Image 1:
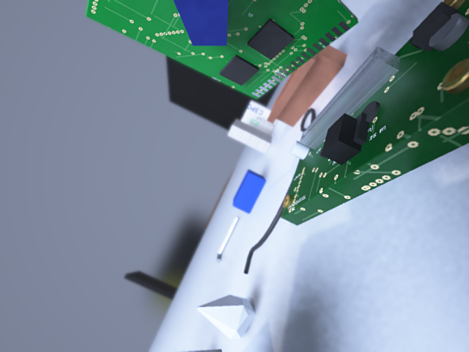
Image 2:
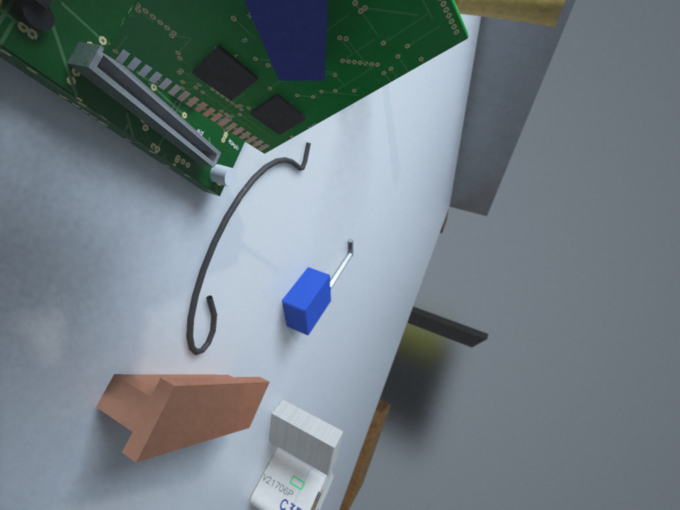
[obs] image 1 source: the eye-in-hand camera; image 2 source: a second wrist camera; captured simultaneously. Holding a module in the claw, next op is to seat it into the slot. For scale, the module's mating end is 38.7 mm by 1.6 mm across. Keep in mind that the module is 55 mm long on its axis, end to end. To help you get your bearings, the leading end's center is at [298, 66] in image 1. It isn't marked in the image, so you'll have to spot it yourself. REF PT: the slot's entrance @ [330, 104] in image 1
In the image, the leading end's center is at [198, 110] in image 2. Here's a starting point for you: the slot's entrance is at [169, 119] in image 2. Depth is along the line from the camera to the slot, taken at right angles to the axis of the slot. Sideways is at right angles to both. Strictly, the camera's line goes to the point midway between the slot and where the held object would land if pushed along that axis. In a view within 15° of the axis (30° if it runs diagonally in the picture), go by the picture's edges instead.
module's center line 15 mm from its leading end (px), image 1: [262, 42]
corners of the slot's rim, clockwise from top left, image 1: [373, 52], [372, 58], [301, 138], [303, 133]
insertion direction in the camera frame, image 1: [0.90, 0.44, 0.05]
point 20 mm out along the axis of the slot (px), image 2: [229, 133]
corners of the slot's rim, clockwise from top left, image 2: [103, 54], [217, 154], [213, 162], [96, 66]
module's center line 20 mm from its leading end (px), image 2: [255, 64]
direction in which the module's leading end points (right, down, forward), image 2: [-0.79, 0.20, 0.57]
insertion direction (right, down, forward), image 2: [-0.90, -0.30, 0.33]
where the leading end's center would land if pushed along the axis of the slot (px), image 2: [149, 99]
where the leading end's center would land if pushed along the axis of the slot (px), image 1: [343, 90]
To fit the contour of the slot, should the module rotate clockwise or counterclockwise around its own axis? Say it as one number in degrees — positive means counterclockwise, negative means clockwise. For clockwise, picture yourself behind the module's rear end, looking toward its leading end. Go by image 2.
0
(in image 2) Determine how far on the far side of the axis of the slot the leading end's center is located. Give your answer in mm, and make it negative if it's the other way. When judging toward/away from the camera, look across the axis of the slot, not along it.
-6
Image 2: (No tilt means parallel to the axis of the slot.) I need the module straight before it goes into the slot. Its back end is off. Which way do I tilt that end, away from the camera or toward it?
Away from the camera.
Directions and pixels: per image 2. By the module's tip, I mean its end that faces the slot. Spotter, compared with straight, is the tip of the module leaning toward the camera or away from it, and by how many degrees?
Away from the camera, 11°
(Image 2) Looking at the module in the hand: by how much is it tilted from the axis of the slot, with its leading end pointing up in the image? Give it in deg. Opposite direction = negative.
-32
